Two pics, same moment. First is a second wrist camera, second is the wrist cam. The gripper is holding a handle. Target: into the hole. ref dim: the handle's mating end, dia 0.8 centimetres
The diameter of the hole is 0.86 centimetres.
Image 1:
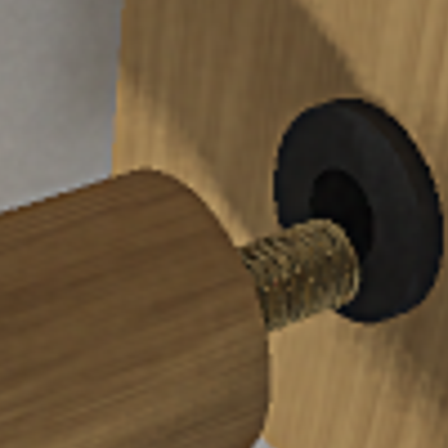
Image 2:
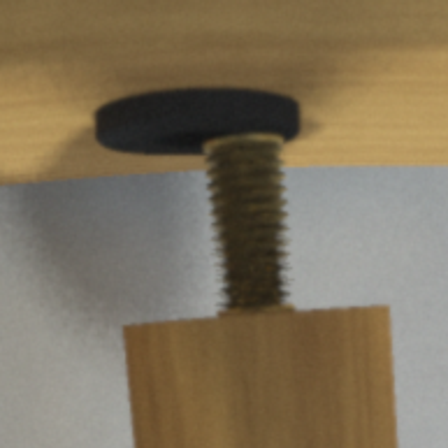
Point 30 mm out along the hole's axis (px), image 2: [208, 445]
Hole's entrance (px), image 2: [198, 139]
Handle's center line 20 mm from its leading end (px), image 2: [258, 343]
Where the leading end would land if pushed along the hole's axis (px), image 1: [336, 259]
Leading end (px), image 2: [243, 140]
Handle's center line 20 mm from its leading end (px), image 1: [149, 328]
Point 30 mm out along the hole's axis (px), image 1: [58, 312]

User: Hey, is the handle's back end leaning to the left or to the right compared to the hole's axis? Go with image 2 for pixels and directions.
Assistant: Right
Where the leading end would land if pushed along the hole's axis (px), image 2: [242, 136]

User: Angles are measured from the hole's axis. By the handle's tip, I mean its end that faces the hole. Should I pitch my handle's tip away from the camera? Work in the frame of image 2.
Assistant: Yes.

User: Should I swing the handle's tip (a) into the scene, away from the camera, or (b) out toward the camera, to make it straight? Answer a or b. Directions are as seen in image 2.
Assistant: a
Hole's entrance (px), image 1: [341, 216]

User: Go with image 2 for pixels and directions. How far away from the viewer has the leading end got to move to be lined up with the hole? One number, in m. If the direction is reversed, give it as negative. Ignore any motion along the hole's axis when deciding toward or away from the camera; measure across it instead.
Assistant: 0.000
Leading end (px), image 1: [333, 260]

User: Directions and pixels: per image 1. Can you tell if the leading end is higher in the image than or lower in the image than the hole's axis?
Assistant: Lower

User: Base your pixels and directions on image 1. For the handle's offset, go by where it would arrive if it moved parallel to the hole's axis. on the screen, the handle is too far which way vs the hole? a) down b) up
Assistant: a

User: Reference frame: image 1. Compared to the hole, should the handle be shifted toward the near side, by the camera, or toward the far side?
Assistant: Toward the near side, 3 mm.

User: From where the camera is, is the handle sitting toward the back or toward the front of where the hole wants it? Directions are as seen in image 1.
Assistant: back
